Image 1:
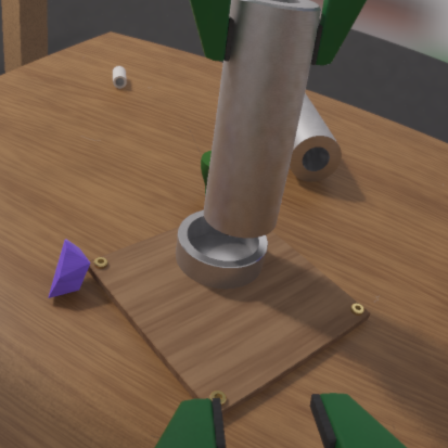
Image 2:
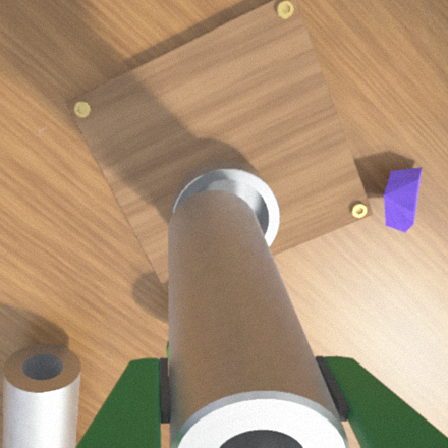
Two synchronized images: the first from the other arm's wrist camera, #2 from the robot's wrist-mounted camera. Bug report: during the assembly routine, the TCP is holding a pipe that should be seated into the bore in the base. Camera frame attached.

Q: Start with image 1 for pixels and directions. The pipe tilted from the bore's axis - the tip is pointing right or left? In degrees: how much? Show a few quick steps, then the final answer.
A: Tip at (240, 216)
50 mm back along its center line: (256, 121)
If it were straight, that would be at (258, 125)
The difference has a component of 2.0 px left
At about 2.29 px/mm, that's 2.0 / 2.29 = 0.9 mm
Its rear end leans asin(0.9 / 50) = 1° that way, so its tip points right
Answer: Right, 1 degree
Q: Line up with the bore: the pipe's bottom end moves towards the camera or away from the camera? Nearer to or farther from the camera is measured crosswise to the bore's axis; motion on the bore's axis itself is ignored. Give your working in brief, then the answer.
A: Image 1: tip at (240, 216), bore at (223, 236)
Image 2: tip at (213, 232), bore at (226, 221)
Let g be the gap along the axis, d the offset away from image 1's camera, and s the offset to the right in image 1
s ≈ 6.1 mm
In image 1 it looks 11.2 mm out along the axis: 0.78 g + 0.62 d - 0.01 s = 11.2
In image 2 it looks -6.3 mm across the axis (right is positive): -0.67 d - 0.75 s = -6.3
Solving: g = 12.4 mm, d = 2.6 mm
Answer: Towards
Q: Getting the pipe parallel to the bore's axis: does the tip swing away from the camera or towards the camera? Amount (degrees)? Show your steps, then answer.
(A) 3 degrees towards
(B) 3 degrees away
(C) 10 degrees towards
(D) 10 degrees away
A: Tip at (240, 216)
50 mm back along its center line: (256, 121)
If it were straight, that would be at (258, 125)
The difference has a component of 3.0 px away from the camera
At about 0.99 px/mm, that's 3.0 / 0.99 = 3.0 mm
Its rear end leans asin(3.0 / 50) = 3° that way, so its tip points towards the camera
Answer: B
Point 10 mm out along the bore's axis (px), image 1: (226, 220)
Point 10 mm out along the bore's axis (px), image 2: (229, 230)
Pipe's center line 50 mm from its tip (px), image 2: (227, 304)
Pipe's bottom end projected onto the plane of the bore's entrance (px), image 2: (210, 221)
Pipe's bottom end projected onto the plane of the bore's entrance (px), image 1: (236, 235)
